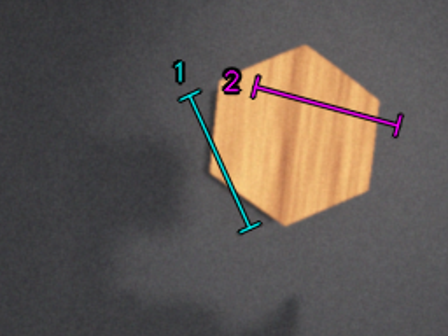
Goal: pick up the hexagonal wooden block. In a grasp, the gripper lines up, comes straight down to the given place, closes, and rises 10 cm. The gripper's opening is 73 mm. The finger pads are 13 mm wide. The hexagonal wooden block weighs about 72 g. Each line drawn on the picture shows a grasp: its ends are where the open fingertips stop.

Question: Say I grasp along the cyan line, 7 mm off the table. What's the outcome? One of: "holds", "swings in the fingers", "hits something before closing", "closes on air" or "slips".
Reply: slips
